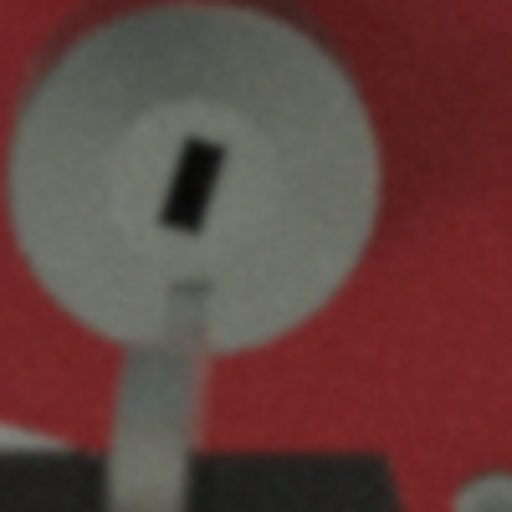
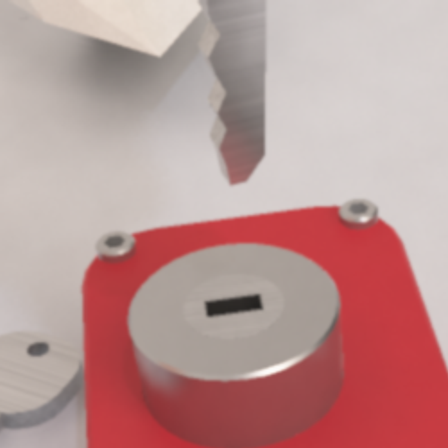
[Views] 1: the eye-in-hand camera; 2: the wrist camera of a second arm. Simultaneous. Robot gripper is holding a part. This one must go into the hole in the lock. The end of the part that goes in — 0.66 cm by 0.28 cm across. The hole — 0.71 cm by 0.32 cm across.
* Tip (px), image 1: (193, 295)
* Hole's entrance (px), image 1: (192, 185)
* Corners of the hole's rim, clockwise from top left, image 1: (185, 133), (229, 146), (199, 236), (156, 224)
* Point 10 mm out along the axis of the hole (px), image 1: (196, 229)
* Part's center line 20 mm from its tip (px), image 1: (173, 425)
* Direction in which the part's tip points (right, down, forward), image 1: [0.08, -0.37, 0.93]
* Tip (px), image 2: (233, 177)
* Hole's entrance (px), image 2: (233, 305)
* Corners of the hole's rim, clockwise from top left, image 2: (204, 301), (260, 293), (263, 309), (206, 317)
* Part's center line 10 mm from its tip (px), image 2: (232, 99)
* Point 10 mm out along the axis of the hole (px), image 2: (225, 239)
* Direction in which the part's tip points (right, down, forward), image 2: [-0.04, 0.66, 0.75]
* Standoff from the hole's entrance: 18.2 mm
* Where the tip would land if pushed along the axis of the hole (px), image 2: (248, 302)
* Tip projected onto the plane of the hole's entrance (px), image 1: (187, 210)
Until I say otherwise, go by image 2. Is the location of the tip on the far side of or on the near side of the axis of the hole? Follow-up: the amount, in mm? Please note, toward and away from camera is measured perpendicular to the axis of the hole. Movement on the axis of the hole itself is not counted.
0.3 mm to the far side
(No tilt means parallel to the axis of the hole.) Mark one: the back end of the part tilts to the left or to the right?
right
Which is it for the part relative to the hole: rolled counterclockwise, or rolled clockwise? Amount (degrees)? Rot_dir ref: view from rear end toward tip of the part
17° counterclockwise
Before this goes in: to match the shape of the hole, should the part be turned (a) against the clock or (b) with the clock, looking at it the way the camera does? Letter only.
b
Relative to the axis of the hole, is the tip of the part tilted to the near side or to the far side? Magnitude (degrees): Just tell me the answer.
3° to the far side
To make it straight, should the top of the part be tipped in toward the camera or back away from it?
It should be tipped 3 degrees back away from the camera.
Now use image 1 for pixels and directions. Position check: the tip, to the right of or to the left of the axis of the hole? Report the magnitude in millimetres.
0.5 mm left
